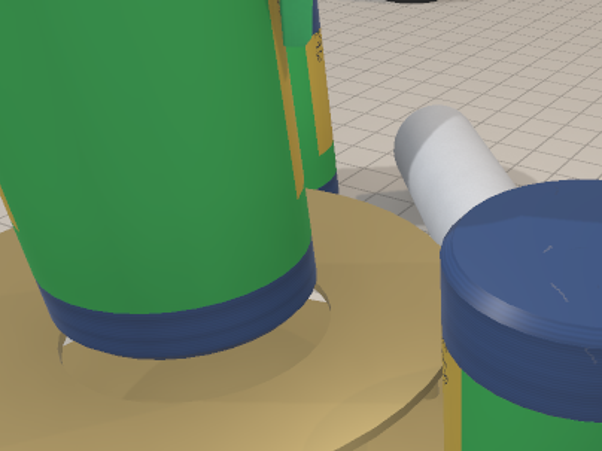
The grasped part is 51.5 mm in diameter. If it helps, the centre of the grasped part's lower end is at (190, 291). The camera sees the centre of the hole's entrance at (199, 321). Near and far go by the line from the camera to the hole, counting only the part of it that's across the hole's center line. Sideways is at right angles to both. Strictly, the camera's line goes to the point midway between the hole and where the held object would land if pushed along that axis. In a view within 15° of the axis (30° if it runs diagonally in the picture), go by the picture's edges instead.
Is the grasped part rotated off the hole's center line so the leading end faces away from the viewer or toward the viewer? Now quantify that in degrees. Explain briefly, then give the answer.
If it were straight, the grasped part would be seen about 61° from end-on
It's seen about 61° from end-on
Its tail end leans 61 - 61 = 0°
Final answer: 0°

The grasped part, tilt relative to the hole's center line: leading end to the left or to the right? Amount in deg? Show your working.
Leading end at (190, 291)
50 mm back along its center line: (117, 21)
If it were straight, that would be at (116, 21)
The difference has a component of 1.0 px to the right
At about 6.62 px/mm, that's 1.0 / 6.62 = 0.2 mm
Its tail end leans asin(0.2 / 50) = 0° that way
Final answer: 0°

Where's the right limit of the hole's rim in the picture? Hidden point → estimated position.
(327, 296)

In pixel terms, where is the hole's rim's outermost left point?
(57, 348)

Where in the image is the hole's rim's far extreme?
(182, 260)

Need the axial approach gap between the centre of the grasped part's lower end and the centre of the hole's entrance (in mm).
8.2

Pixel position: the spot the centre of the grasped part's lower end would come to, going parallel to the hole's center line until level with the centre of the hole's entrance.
(199, 325)
